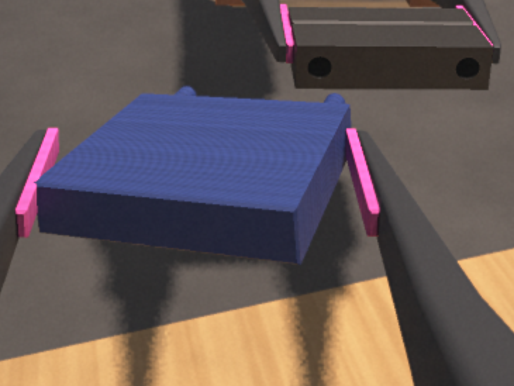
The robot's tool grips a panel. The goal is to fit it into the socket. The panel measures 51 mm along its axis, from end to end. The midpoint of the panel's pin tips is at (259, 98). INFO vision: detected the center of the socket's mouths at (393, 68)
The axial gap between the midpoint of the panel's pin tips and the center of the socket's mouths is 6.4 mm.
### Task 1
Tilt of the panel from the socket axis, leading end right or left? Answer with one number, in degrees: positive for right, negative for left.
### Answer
+17.9
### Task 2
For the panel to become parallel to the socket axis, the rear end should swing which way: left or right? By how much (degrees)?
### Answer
Right, 17.9°
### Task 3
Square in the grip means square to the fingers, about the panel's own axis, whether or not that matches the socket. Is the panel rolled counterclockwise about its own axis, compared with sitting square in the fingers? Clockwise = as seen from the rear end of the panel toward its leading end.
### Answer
Yes
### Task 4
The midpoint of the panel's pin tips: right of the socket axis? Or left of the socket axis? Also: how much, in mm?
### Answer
Left, 30.1 mm
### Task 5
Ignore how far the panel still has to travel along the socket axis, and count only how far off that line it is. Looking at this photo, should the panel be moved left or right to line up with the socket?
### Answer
It should be moved right.
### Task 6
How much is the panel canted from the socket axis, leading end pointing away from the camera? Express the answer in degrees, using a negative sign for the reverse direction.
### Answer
+12.2
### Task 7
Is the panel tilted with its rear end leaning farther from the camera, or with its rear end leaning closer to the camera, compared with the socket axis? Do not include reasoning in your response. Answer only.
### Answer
Closer
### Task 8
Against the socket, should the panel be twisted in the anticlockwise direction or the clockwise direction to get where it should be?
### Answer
clockwise
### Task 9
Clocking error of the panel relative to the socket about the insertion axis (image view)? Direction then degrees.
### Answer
CCW 7.0 deg
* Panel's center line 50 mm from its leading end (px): (161, 218)
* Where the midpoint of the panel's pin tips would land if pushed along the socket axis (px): (258, 84)
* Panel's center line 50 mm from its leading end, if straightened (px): (275, 262)
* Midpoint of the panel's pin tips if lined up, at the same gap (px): (400, 81)
